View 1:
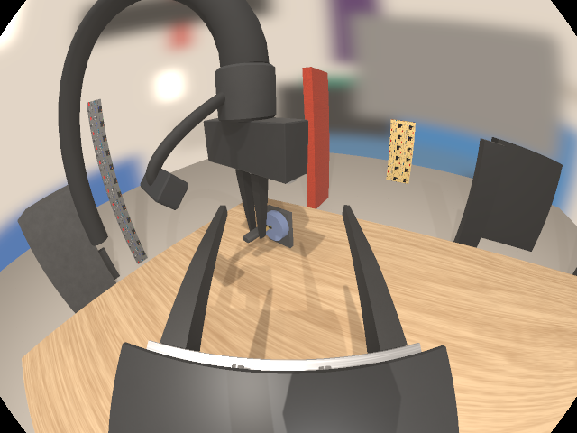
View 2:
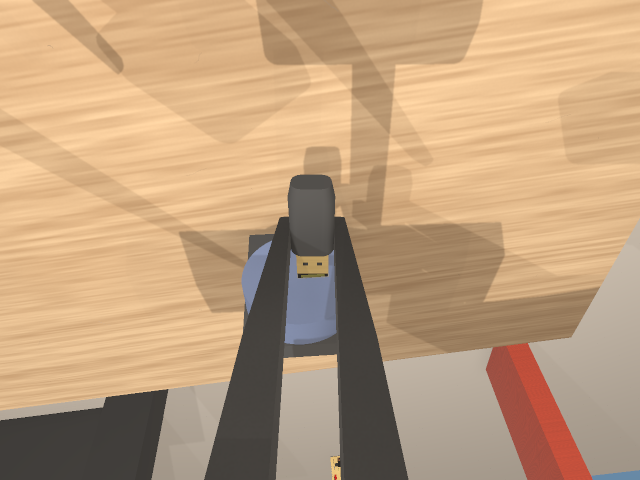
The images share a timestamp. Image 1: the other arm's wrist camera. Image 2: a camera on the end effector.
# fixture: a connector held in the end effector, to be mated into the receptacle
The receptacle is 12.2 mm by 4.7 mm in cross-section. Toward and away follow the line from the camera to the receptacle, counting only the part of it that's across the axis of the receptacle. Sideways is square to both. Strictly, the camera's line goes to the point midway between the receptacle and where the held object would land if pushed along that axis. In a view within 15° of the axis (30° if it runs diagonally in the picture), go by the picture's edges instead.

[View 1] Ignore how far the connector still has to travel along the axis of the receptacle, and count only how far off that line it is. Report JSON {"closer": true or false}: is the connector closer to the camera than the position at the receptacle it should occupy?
{"closer": true}

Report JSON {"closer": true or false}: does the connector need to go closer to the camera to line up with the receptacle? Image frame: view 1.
{"closer": false}

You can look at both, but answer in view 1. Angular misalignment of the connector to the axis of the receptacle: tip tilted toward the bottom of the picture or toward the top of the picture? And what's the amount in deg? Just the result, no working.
0°

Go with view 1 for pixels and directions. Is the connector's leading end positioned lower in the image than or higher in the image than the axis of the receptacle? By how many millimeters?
Higher, 2.6 mm

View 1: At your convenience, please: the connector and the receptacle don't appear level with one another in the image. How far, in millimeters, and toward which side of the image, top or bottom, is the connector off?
Toward the top, 2.6 mm

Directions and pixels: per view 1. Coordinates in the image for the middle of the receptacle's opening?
[269, 226]

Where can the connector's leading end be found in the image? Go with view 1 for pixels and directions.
[266, 226]

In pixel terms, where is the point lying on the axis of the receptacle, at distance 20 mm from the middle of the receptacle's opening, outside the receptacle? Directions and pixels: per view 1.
[259, 232]

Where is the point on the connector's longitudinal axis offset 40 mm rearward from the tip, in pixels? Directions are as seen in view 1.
[246, 239]

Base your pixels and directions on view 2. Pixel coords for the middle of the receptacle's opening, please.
[312, 272]

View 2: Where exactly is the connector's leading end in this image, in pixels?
[312, 269]

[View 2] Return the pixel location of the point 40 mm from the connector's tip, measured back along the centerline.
[311, 187]

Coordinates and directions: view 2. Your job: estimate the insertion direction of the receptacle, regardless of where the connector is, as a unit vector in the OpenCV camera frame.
[0.00, 0.70, 0.71]

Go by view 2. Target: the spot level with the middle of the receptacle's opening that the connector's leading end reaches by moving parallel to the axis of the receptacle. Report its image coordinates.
[312, 279]

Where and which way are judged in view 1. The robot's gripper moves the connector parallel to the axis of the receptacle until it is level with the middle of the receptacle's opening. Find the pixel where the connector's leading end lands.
[268, 225]
